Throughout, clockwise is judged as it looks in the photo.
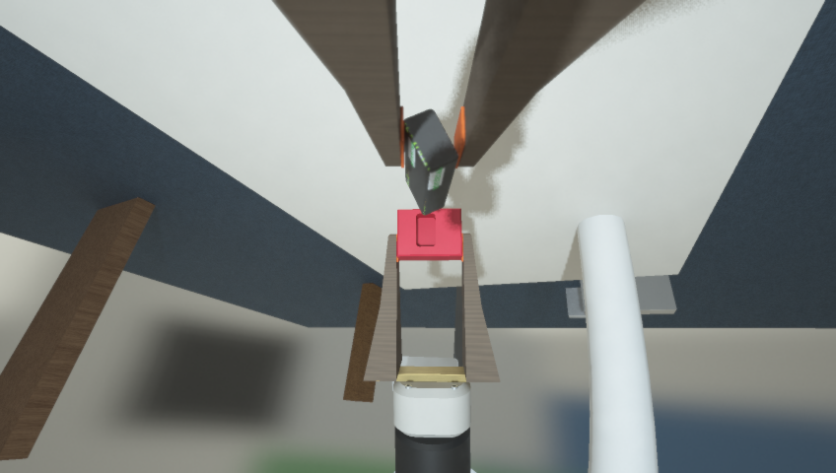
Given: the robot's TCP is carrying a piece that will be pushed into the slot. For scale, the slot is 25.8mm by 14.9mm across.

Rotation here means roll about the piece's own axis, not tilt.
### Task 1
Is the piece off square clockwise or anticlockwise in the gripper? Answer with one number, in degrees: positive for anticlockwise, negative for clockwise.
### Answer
+25.4
